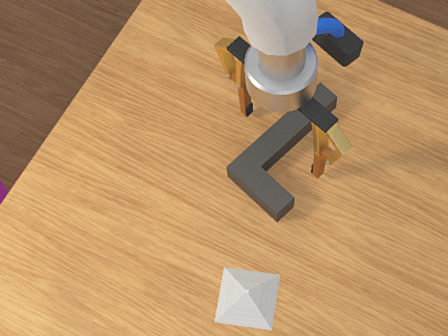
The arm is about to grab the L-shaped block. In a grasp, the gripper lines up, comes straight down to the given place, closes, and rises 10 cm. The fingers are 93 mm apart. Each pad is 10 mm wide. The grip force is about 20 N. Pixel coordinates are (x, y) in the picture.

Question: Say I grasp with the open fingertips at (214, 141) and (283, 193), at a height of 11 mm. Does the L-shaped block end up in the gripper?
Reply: No
